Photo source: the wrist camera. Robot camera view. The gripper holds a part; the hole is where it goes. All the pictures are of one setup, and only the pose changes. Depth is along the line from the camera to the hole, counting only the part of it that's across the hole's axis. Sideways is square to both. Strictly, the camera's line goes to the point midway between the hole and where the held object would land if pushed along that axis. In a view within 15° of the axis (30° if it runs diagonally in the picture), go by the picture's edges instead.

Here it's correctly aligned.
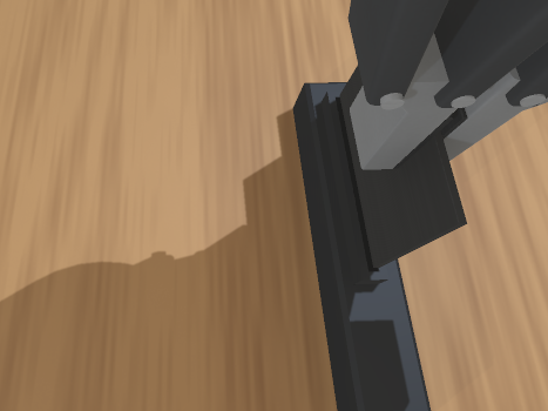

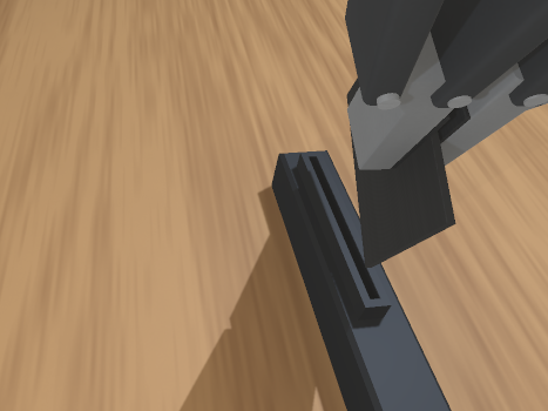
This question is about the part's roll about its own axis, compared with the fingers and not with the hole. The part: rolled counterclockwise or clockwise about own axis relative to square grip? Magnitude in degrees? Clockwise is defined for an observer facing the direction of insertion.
Clockwise, 4.8°
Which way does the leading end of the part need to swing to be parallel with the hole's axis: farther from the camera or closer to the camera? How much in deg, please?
Closer, 19.5°
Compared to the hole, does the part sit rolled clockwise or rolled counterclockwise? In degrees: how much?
Clockwise, 9.2°
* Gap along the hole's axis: 21.7 mm

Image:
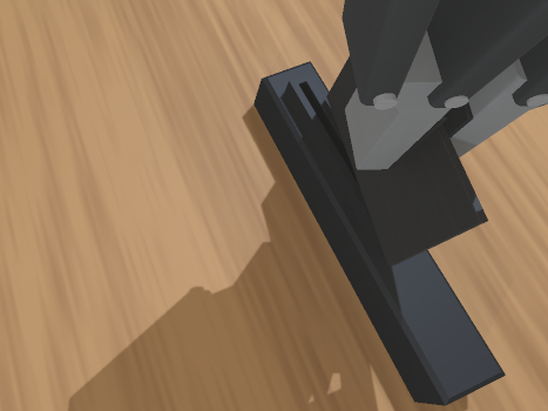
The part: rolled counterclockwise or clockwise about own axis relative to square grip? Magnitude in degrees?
Counterclockwise, 9.0°
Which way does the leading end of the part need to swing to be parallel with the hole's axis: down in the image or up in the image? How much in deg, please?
0.0°
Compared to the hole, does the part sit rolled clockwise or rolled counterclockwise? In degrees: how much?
Clockwise, 11.4°
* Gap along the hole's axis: 0.9 mm

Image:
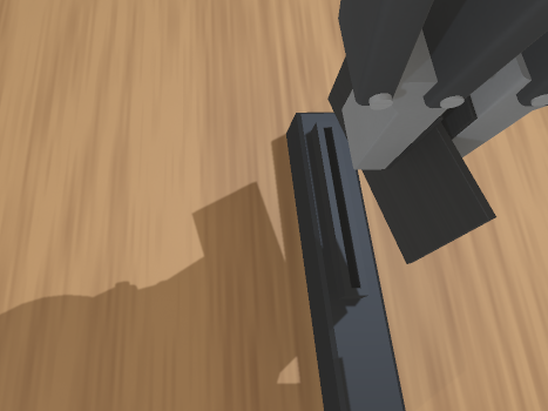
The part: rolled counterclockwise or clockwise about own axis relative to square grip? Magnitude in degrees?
Counterclockwise, 13.8°
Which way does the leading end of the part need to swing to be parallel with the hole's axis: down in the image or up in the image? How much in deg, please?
Down, 0.1°
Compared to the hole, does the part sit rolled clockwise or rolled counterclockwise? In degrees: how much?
Counterclockwise, 13.8°
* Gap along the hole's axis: 26.2 mm

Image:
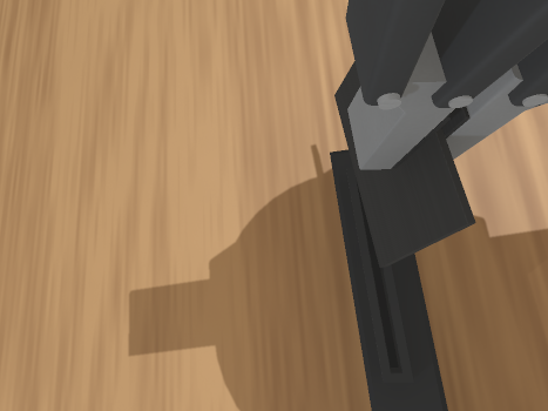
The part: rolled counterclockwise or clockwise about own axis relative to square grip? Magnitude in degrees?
Counterclockwise, 3.6°
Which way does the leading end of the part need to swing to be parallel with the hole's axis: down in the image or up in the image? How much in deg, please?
Up, 4.9°
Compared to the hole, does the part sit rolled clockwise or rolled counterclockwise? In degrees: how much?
Counterclockwise, 3.6°
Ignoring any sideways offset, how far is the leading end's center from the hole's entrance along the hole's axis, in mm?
Hard to tell when looking along the axis: about 1 to 22 mm. A side view would help.

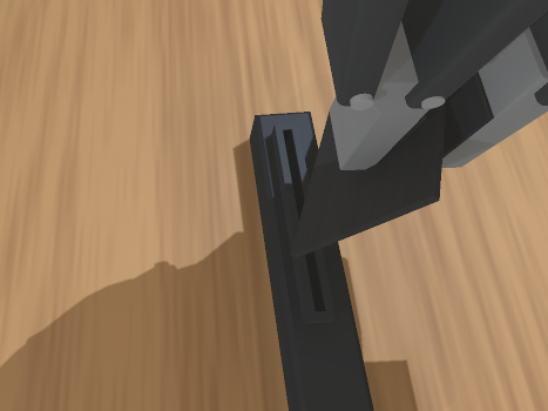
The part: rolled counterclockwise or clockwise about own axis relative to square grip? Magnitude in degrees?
Clockwise, 25.8°
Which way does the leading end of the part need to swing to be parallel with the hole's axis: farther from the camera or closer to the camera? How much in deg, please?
Farther, 17.6°
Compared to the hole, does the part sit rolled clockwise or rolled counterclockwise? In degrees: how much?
Clockwise, 28.1°
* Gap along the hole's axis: 8.6 mm

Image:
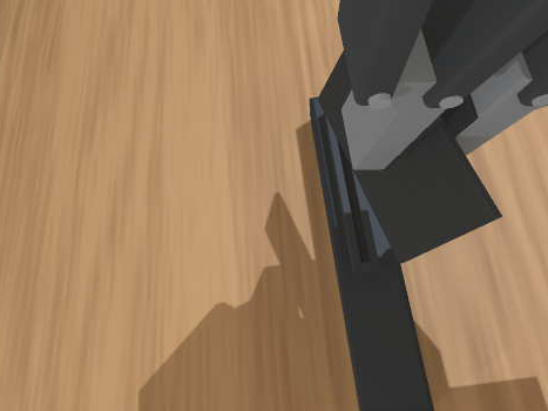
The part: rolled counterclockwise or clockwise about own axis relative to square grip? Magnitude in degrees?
Counterclockwise, 15.6°
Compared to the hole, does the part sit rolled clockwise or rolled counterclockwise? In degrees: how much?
Counterclockwise, 15.6°
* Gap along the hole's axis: 24.6 mm

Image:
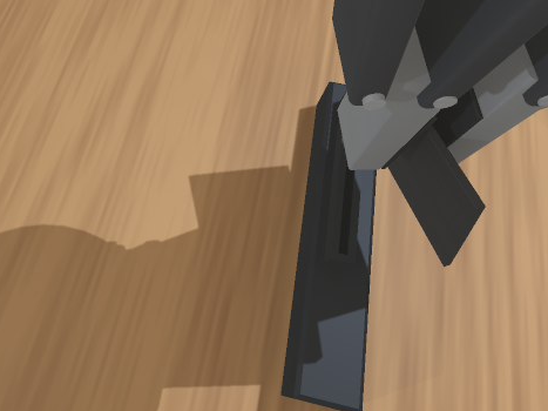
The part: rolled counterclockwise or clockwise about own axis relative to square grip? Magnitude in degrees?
Counterclockwise, 13.0°
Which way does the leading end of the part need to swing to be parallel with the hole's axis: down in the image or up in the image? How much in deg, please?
Up, 3.6°
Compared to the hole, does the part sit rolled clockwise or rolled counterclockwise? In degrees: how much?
Counterclockwise, 28.3°
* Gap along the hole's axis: 17.7 mm
